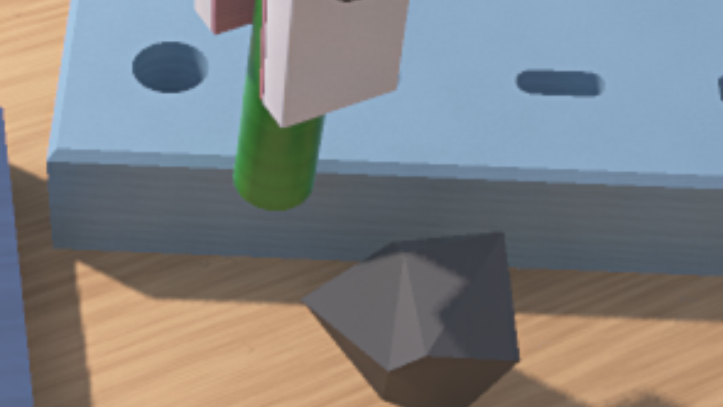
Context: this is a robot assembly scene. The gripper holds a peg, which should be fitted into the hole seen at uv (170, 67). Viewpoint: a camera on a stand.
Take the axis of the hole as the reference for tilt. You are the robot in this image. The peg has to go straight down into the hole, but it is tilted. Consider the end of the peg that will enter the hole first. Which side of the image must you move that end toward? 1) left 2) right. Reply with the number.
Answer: 2

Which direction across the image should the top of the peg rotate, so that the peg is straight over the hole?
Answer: Left

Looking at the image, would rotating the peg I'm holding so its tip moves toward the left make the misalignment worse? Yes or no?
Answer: Yes

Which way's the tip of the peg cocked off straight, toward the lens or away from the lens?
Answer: Away

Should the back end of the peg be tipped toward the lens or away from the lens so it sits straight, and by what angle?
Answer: Away from the lens, 7°

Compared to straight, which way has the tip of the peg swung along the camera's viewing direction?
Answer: Away from the camera

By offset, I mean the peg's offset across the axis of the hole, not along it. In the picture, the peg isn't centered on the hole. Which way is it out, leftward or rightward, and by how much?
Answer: Rightward, 18 mm

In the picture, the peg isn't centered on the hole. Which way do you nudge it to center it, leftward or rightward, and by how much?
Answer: Leftward, 18 mm

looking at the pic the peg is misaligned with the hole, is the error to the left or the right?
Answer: to the right

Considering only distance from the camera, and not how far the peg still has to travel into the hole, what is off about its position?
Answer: It is too close to the camera

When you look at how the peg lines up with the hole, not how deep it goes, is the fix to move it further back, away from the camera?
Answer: Yes
